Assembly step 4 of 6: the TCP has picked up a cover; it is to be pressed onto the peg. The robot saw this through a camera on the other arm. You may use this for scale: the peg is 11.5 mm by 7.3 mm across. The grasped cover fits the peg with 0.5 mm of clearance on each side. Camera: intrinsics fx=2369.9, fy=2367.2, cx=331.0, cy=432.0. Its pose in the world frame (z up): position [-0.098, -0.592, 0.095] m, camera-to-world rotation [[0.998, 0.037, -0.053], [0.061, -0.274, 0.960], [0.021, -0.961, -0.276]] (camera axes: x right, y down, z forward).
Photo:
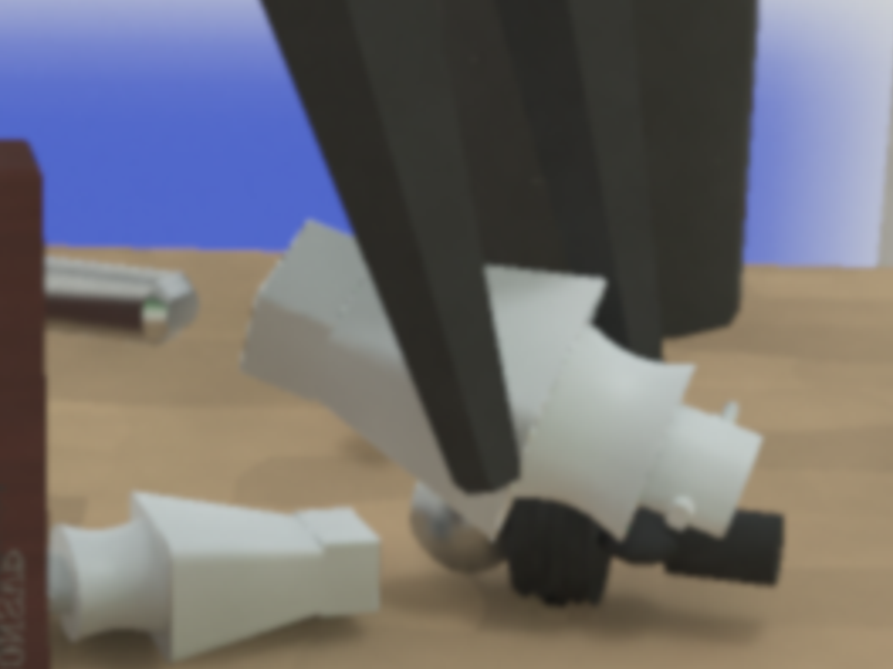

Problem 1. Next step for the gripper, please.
Tilt the cover's back end 15° toward the top of the picture and 14° nearer to the camera, pivoting on its leading end. Twist it 22° clockwise, as seen from its back end. Move the cover 3 mm toward the bottom of the picture and 8 mm nearer to the camera. Then push it straight on.
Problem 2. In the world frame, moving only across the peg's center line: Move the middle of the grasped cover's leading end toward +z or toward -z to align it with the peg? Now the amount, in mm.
-z, 1 mm
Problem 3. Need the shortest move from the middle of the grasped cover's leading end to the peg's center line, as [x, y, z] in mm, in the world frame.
[-2.9, -7.6, -1.0]
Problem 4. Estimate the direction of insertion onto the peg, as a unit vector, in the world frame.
[-0.94, 0.35, 0.00]
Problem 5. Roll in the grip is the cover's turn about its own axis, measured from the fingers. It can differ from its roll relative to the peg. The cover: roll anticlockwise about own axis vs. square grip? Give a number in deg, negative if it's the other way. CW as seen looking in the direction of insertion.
16
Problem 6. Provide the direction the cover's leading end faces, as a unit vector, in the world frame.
[-0.93, 0.18, 0.31]
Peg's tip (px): (182, 310)
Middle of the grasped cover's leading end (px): (273, 294)
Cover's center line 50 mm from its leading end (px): (690, 465)
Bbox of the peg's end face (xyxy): [166, 291, 198, 330]
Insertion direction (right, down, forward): [-0.91, -0.13, 0.39]
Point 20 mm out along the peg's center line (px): (348, 331)
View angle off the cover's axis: 80°
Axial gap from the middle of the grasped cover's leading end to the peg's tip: 7 mm
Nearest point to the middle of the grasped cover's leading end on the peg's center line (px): (240, 318)
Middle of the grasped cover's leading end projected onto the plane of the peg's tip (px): (216, 287)
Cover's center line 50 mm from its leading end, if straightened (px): (707, 347)
